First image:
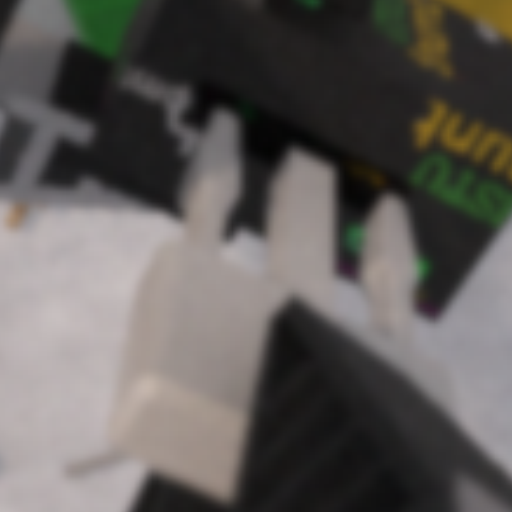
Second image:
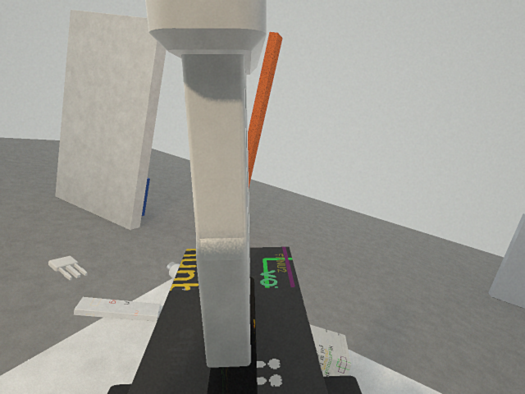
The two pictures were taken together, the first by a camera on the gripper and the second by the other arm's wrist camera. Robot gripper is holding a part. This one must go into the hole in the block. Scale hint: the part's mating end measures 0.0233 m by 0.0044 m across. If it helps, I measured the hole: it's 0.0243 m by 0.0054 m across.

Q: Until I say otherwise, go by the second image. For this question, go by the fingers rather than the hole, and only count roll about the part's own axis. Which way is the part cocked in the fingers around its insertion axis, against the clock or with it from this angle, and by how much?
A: Against the clock, 11°
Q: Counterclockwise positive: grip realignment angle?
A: -11°
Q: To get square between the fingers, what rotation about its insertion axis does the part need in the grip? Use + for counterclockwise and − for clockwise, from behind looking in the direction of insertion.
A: -11°
